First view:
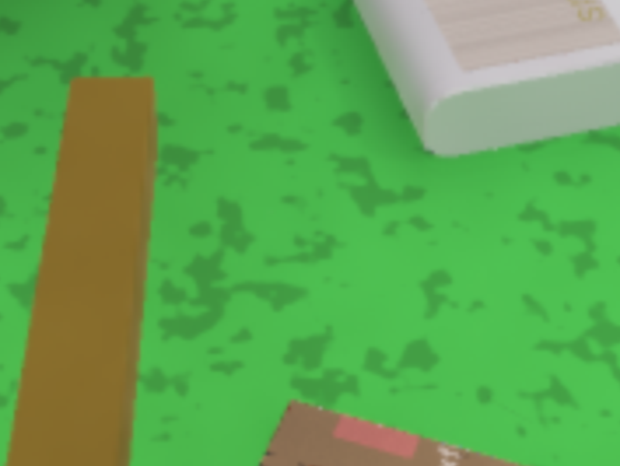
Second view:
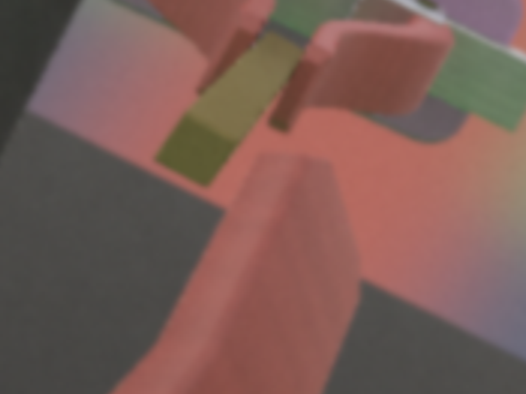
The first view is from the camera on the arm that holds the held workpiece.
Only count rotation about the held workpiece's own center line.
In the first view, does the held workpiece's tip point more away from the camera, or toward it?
Away
